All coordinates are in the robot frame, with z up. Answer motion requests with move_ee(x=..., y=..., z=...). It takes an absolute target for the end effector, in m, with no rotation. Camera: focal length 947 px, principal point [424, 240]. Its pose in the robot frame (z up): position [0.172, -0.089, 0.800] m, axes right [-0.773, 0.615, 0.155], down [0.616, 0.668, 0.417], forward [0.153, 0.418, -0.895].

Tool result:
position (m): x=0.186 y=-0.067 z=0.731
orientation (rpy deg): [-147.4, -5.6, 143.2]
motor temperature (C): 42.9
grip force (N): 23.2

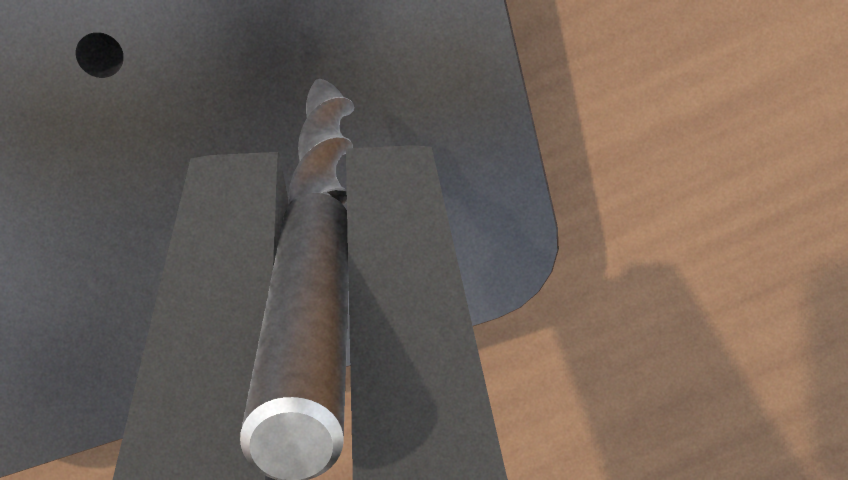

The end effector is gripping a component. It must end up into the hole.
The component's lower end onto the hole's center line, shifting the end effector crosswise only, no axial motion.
move_ee(x=0.204, y=-0.085, z=0.731)
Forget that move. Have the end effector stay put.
move_ee(x=0.186, y=-0.067, z=0.731)
